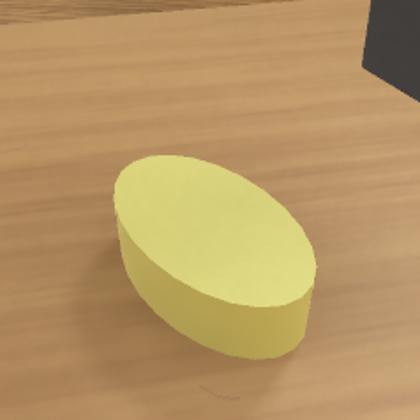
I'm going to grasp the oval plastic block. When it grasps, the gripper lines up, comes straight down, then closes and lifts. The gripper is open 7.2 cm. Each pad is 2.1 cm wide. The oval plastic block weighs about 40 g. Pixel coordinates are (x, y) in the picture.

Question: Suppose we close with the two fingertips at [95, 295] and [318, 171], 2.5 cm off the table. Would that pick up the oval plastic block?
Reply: No
